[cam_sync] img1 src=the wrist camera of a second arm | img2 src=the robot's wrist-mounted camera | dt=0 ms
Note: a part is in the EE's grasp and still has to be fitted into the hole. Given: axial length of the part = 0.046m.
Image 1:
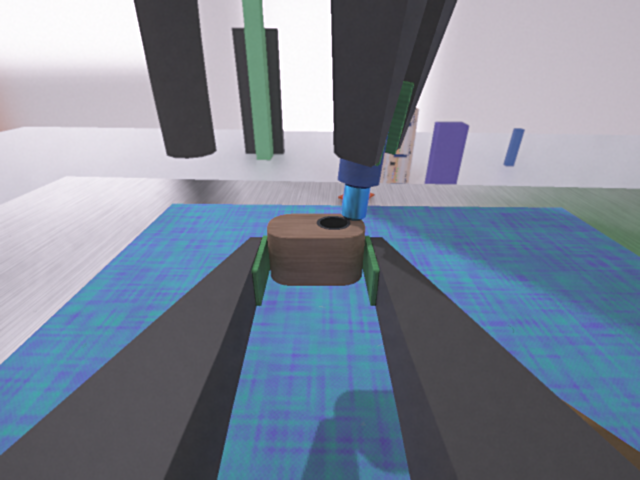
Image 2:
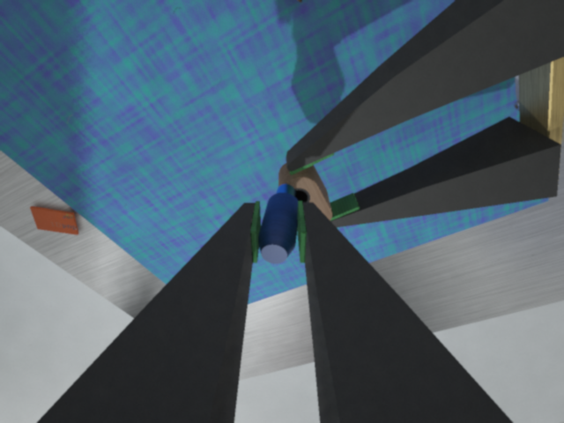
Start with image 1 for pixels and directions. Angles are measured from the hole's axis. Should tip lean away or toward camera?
away
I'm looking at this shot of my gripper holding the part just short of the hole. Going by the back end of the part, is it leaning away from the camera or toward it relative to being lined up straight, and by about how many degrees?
Away from the camera, 5°
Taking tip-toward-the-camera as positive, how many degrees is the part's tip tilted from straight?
5 degrees
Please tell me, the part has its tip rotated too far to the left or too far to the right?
Too far to the left.
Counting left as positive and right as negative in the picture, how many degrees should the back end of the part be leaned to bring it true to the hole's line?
5°
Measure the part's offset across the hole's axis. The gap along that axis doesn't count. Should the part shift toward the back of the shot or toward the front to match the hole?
Toward the front
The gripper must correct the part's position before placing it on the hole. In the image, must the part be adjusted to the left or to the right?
To the left
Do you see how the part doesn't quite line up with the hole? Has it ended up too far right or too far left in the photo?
It's ended up too far right.
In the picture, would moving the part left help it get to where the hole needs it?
Yes
